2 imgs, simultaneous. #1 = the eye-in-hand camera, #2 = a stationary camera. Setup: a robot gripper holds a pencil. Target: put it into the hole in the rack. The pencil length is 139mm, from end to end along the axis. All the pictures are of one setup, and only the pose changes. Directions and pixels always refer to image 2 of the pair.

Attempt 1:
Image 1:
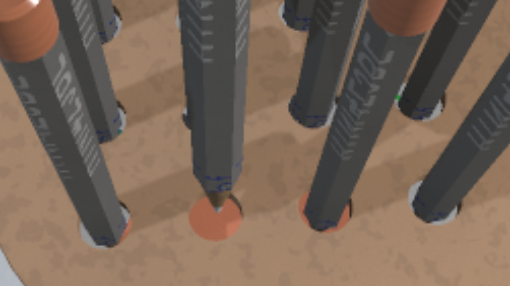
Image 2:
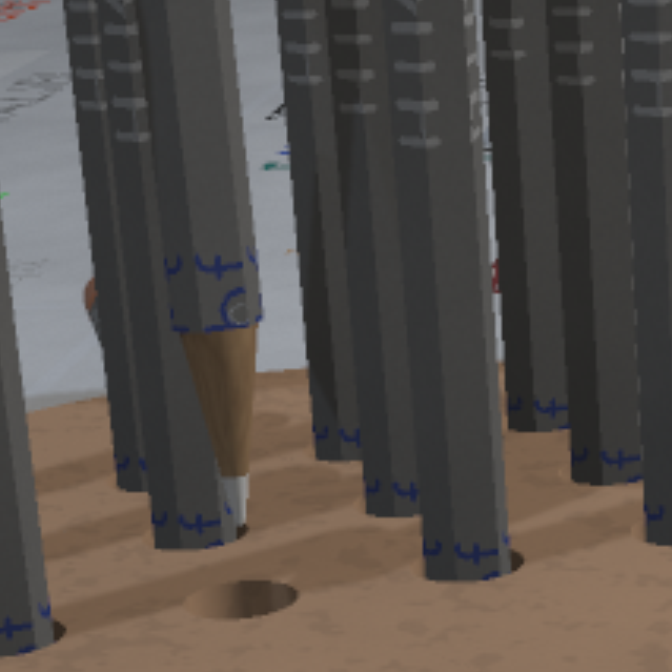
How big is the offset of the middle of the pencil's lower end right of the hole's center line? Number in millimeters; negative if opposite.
0.7

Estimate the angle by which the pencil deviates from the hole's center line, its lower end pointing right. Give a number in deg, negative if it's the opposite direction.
1

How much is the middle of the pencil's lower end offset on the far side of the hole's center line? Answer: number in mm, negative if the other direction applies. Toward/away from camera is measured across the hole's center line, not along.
-1.7

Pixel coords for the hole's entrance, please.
(241, 599)

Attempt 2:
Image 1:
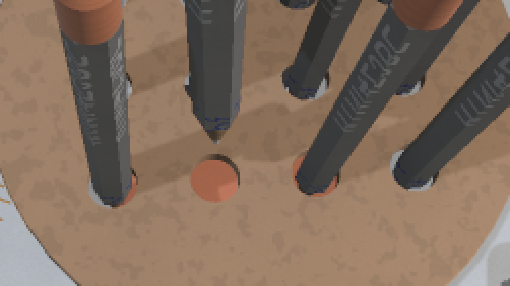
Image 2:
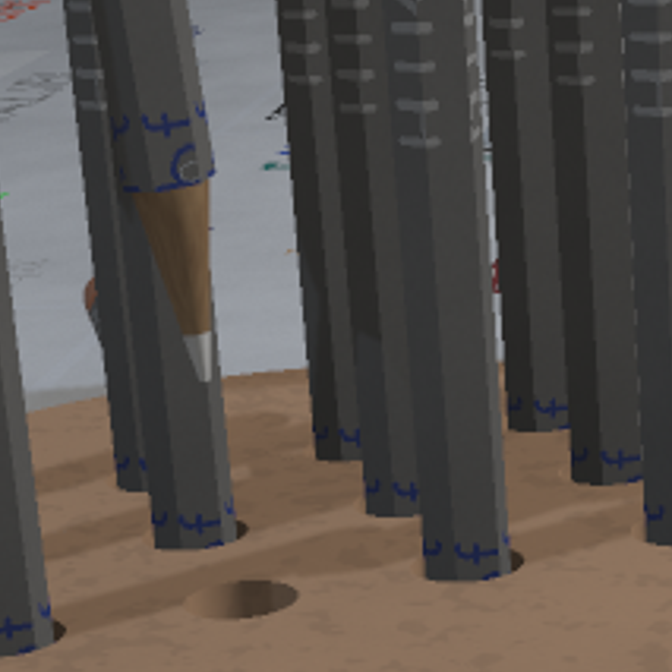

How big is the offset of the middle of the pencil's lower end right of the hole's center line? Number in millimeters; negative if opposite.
-1.6

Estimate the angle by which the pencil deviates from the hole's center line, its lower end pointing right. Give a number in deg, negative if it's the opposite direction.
4

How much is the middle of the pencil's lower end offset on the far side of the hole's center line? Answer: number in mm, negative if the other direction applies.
1.6

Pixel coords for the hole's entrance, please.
(241, 599)
